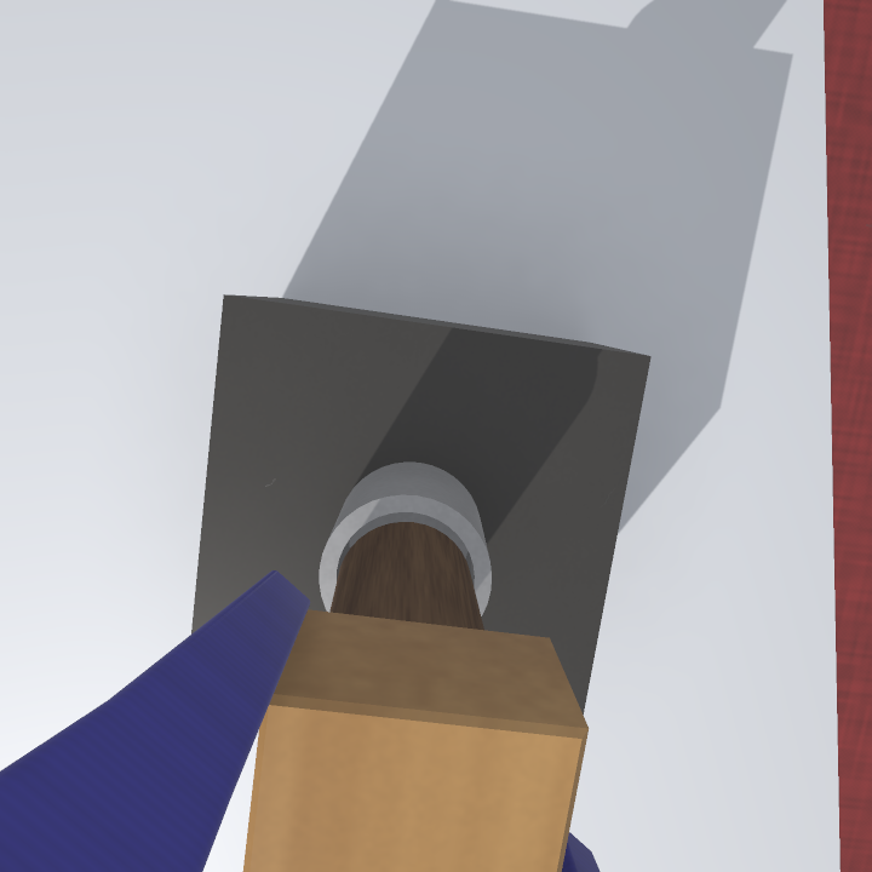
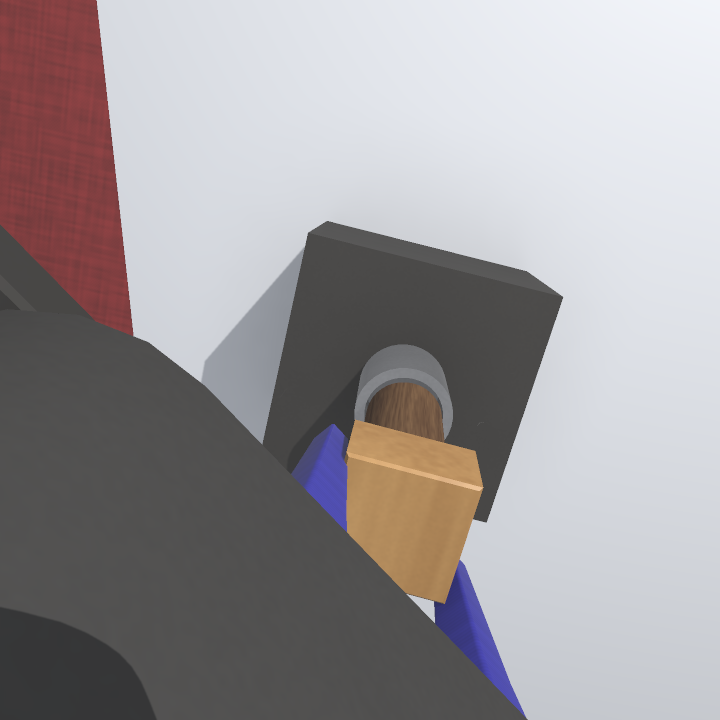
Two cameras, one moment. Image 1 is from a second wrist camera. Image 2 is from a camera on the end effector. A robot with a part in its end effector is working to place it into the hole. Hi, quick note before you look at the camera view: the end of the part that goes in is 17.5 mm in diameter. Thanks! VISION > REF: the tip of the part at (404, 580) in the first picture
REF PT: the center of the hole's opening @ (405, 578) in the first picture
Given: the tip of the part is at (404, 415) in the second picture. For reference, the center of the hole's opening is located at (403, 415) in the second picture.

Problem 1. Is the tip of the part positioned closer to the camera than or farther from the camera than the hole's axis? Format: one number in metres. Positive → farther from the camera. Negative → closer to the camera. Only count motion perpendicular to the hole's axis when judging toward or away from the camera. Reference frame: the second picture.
-0.0001
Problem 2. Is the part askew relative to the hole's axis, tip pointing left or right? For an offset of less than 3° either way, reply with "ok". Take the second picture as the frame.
ok
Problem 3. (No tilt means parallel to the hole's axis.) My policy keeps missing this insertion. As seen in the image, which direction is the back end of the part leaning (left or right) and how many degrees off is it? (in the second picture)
Left, 2 degrees
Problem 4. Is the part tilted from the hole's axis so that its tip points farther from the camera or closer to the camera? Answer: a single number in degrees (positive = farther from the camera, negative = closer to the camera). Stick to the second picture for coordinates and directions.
1
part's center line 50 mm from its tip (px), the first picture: (406, 842)
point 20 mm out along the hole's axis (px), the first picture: (399, 644)
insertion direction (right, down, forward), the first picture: [-0.01, -0.17, 0.99]
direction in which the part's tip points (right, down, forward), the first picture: [-0.04, -0.17, 0.98]
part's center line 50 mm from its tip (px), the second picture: (397, 525)
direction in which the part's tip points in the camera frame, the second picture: [0.09, -0.26, 0.96]
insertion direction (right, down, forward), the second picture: [0.05, -0.28, 0.96]
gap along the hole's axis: 0.0004 m
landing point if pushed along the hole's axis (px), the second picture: (404, 414)
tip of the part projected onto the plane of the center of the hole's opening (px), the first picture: (404, 579)
